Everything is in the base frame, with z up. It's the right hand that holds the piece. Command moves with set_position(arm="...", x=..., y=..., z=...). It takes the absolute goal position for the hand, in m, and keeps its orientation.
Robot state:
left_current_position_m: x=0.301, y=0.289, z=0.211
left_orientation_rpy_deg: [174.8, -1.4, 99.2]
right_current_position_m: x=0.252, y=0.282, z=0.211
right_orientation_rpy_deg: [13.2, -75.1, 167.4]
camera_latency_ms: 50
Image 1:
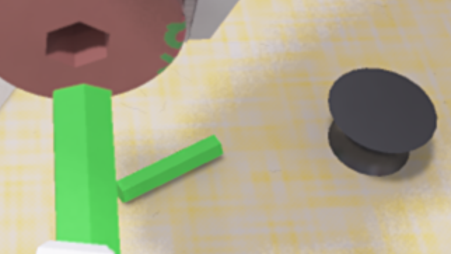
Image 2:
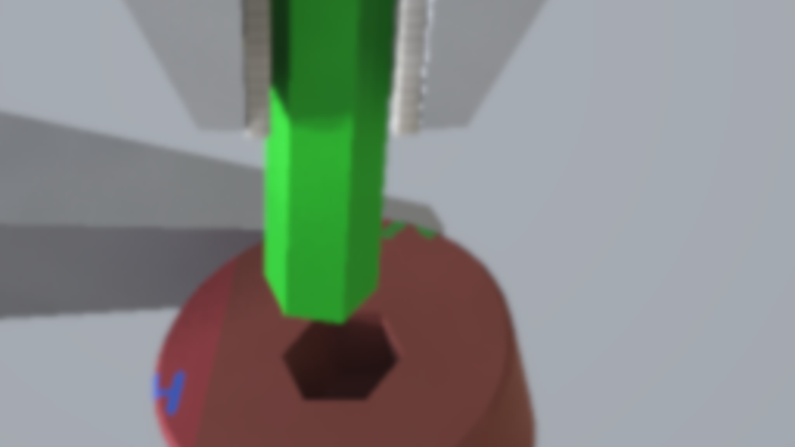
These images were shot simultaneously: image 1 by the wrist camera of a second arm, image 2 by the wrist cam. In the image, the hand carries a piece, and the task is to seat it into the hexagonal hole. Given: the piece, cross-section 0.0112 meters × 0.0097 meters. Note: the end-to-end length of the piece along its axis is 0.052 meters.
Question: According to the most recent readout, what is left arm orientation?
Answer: [174.8, -1.4, 99.2]

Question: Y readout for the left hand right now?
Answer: 0.289

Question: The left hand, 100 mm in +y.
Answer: set_position(arm="left", x=0.301, y=0.389, z=0.211)
